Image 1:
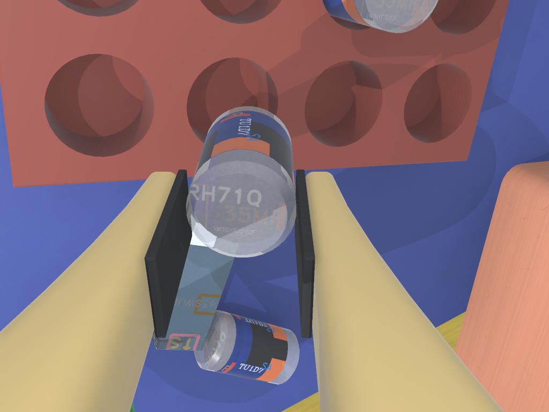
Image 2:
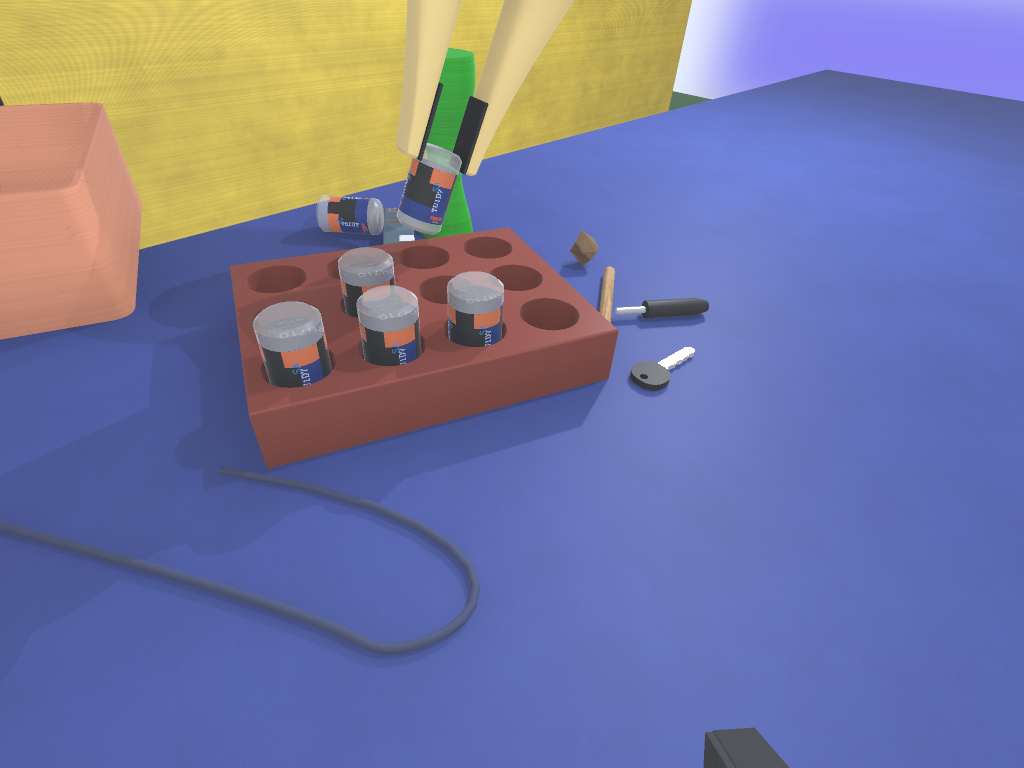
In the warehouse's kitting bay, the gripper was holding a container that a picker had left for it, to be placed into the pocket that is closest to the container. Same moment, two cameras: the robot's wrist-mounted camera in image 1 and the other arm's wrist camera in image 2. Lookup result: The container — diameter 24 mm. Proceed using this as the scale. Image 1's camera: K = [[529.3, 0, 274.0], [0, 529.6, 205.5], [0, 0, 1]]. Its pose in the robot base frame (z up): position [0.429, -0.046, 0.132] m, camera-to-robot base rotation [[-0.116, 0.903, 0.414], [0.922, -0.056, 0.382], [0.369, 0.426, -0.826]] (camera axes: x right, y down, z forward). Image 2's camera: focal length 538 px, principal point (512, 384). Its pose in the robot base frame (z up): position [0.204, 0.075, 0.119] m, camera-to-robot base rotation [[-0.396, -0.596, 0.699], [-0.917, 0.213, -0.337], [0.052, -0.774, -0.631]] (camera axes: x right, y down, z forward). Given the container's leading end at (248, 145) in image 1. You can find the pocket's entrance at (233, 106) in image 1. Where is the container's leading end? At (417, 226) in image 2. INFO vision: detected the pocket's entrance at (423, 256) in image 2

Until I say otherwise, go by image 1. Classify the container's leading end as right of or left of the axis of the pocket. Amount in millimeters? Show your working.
Leading end at (248, 145), pocket at (233, 106)
Gap along the axis ≈ 14.2 mm
Pushed straight in, it lands at (233, 129)
Its miss has a component of 1.1 px left
Scale that way ≈ 3.2 px/mm
Offset = 1.1 / 3.2 = 0.3 mm
So: 0.3 mm left
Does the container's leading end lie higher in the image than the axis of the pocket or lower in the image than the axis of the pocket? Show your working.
Leading end at (248, 145), pocket at (233, 106)
Gap along the axis ≈ 14.2 mm
Pushed straight in, it lands at (233, 129)
Its miss has a component of 23.4 px down in the image
Scale that way ≈ 3.21 px/mm
Offset = 23.4 / 3.21 = 7.3 mm
So: lower
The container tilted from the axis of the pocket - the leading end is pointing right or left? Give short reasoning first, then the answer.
Leading end at (248, 145)
30 mm back along its center line: (243, 193)
If it were straight, that would be at (290, 187)
The difference has a component of 44.9 px left
At about 4.06 px/mm, that's 44.9 / 4.06 = 11.1 mm
Its back end leans asin(11.1 / 30) = 22° that way, so its leading end points right
So: right
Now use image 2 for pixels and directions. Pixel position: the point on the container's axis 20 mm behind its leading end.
(428, 189)
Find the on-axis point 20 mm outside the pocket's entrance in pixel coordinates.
(421, 221)
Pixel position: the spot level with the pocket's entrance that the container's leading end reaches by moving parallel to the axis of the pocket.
(419, 251)
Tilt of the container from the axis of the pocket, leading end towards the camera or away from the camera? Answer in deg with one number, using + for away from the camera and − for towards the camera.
-9
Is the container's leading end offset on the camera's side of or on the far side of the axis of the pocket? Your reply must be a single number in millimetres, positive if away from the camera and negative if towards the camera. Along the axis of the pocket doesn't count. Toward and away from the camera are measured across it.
6.9
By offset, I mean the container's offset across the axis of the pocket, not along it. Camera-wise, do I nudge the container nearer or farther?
nearer
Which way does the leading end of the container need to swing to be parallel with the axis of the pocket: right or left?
right
